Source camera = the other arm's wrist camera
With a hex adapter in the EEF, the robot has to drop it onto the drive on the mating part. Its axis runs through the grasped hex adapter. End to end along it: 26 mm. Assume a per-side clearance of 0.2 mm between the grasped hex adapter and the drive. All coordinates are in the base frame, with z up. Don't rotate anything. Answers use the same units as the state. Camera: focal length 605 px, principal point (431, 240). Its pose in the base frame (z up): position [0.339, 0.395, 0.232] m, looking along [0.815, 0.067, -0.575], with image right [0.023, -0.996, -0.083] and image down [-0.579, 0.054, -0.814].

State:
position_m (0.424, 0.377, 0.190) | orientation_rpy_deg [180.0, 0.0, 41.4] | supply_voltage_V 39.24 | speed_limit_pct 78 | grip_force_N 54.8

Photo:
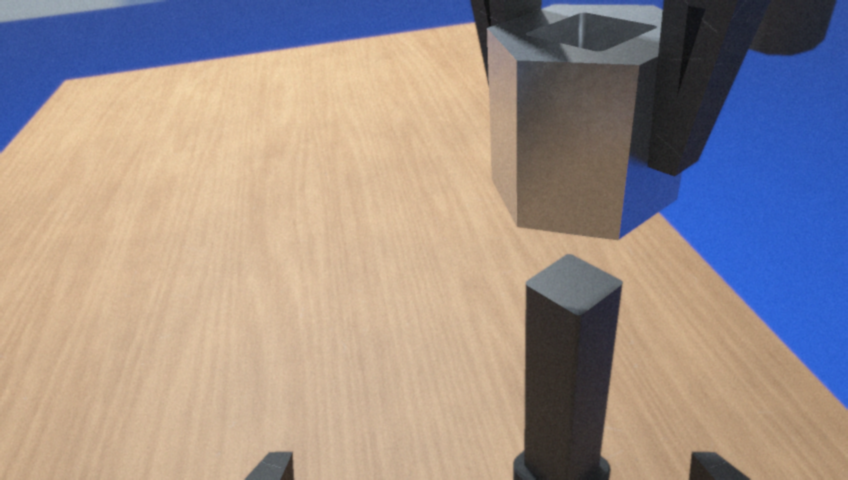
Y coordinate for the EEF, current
0.377
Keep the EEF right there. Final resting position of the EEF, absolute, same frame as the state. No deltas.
(0.424, 0.377, 0.190)
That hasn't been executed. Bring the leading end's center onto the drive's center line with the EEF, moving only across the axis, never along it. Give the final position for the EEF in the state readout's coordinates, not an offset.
(0.424, 0.377, 0.190)
